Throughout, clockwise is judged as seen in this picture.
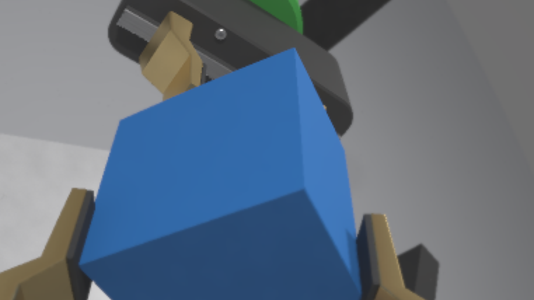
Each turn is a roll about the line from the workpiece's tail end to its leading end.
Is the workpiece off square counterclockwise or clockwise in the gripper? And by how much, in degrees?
31° counterclockwise
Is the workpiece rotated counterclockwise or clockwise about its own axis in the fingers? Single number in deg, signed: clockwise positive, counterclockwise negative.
-31
